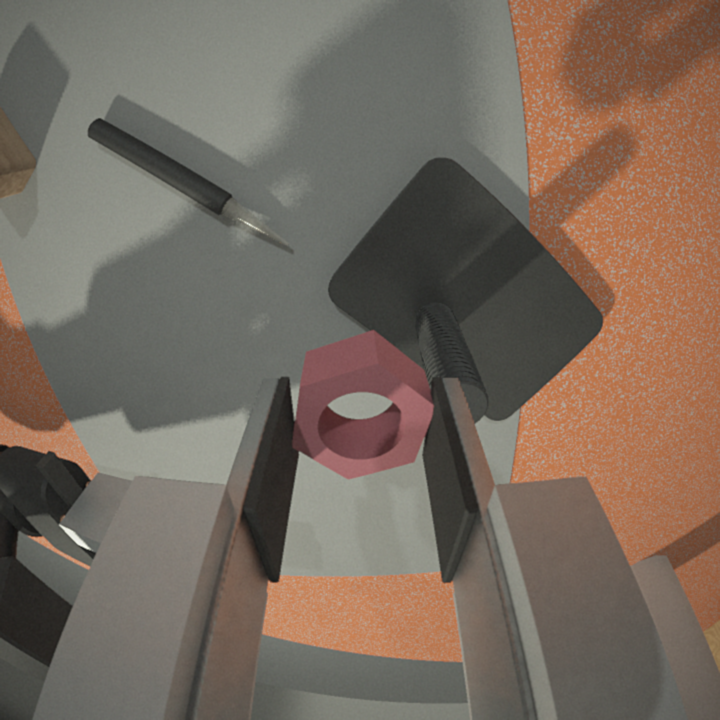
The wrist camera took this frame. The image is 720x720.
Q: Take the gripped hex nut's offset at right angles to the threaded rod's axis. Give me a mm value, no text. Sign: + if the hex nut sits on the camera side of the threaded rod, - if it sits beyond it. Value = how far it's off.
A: 15
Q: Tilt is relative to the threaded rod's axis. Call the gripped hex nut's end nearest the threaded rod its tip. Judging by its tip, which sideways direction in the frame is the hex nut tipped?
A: Left
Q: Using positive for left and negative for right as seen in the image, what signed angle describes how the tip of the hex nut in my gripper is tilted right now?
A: 4°
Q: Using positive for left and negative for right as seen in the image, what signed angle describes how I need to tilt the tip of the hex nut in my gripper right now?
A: -4°
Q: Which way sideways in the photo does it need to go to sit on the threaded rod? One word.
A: right
